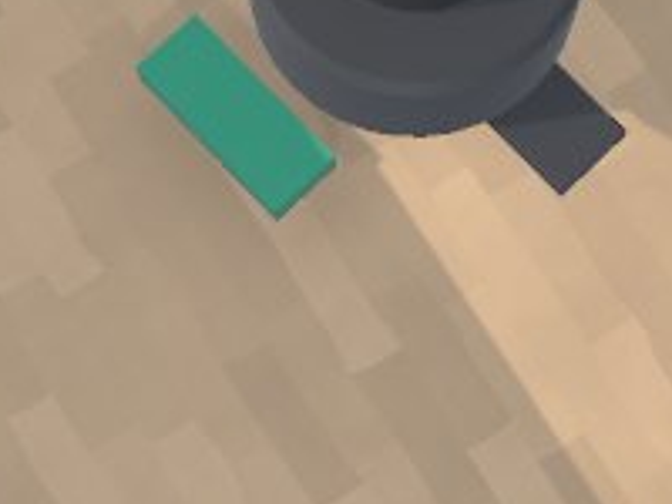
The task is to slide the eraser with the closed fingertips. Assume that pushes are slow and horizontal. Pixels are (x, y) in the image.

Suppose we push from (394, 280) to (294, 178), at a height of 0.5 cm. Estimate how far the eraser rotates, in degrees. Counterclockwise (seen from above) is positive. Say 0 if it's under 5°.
0
